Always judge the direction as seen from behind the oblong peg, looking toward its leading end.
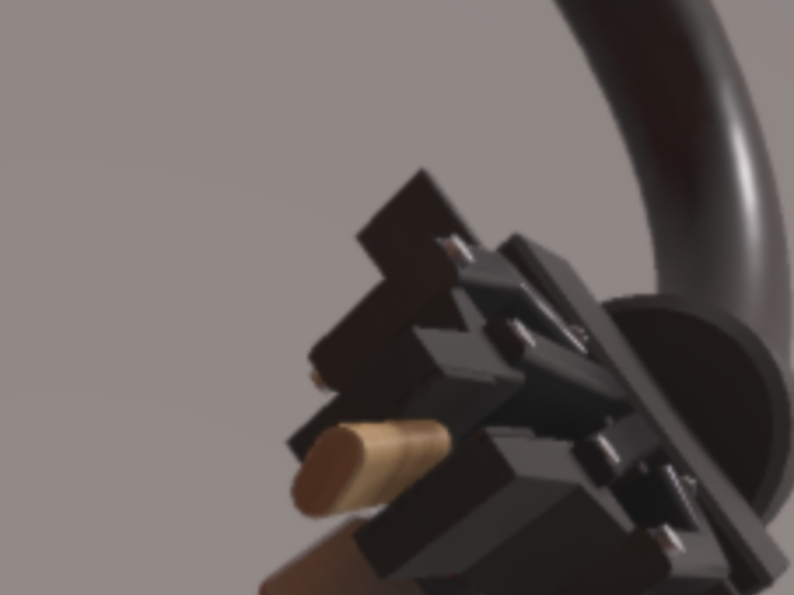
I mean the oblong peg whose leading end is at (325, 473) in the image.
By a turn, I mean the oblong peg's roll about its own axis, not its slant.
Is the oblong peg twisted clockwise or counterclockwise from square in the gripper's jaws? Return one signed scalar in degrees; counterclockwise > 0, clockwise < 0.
-17
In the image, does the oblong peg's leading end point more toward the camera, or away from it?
Toward
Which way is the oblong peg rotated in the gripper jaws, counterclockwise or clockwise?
Clockwise
